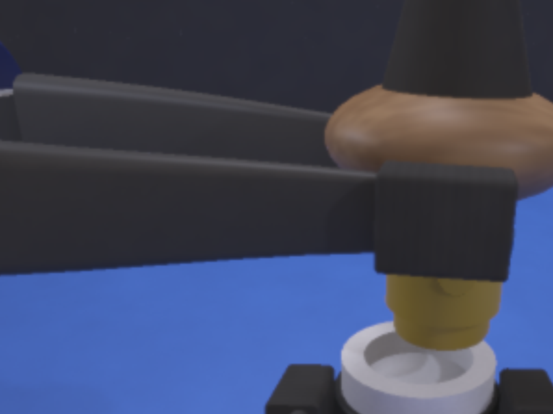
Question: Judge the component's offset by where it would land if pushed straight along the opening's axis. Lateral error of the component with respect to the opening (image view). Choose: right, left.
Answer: Right
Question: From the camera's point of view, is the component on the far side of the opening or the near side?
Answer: The far side
